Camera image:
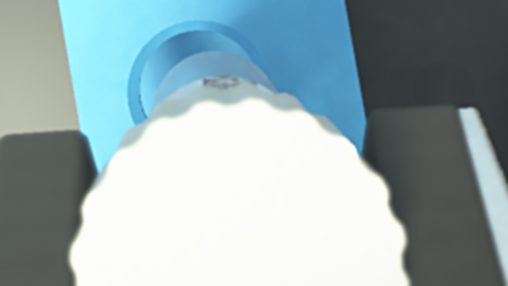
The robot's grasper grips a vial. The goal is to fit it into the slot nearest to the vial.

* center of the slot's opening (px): (199, 92)
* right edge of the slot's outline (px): (260, 92)
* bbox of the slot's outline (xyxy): [138, 31, 260, 153]
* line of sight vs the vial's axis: 9 deg
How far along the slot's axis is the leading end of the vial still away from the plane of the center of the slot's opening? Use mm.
Hard to tell from nearly end-on: roughly 4 to 21 mm. A look from the side would settle it.
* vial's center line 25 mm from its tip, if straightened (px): (216, 157)
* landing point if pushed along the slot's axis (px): (215, 98)
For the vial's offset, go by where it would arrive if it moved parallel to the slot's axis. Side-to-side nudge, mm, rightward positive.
-2.8 mm
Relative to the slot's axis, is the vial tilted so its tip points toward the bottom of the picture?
yes
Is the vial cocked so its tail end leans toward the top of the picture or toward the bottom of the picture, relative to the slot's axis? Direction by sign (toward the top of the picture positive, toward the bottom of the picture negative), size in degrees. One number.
4
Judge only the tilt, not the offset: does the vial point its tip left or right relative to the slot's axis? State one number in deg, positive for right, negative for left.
-1
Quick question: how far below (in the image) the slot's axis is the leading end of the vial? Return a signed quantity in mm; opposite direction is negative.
1.0
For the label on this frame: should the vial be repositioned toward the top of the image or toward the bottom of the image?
Top
